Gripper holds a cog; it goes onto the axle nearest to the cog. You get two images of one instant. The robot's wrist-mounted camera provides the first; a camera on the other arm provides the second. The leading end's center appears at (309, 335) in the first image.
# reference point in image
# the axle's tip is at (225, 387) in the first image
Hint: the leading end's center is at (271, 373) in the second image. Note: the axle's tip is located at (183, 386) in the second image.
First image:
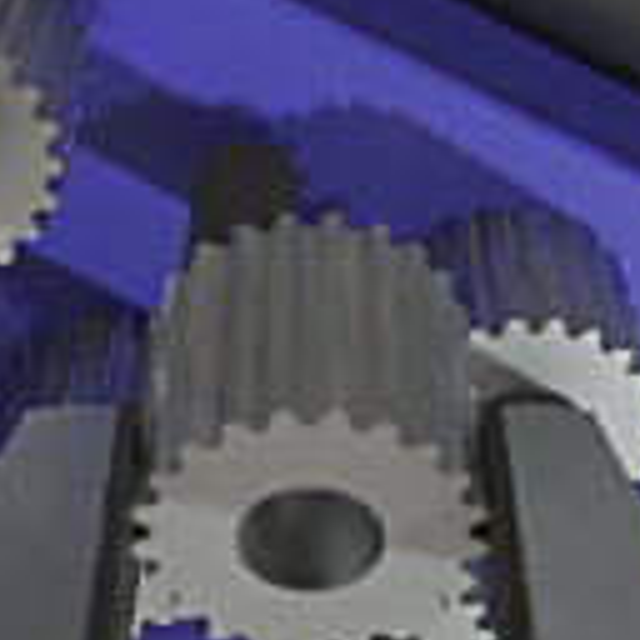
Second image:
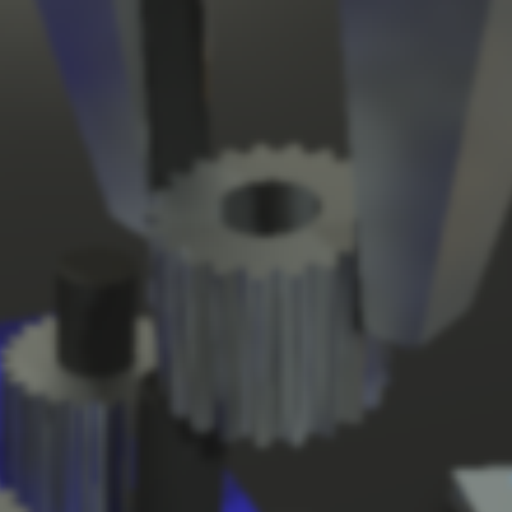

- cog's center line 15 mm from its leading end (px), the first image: (309, 467)
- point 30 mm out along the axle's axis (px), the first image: (201, 632)
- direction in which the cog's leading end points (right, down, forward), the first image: [0.00, -0.56, 0.83]
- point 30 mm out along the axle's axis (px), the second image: (195, 146)
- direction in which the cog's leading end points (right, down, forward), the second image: [0.15, 0.77, 0.62]
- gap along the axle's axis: 2.0 mm
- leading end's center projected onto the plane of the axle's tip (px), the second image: (269, 388)
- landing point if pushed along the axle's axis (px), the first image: (310, 322)
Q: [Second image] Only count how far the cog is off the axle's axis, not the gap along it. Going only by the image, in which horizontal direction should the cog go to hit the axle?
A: Leftward
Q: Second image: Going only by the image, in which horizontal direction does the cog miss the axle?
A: Rightward
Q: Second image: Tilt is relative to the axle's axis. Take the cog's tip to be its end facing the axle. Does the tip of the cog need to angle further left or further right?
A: Further left
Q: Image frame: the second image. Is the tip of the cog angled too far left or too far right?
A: Too far right
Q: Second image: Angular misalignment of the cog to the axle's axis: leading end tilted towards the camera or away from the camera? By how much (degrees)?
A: 7 deg away
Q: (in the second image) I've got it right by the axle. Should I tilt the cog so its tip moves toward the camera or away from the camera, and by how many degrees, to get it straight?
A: Tip toward the camera, 7°
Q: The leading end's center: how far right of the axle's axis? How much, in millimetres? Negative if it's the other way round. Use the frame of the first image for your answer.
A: +6.8
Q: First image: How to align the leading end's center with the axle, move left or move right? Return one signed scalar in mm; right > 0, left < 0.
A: -6.8
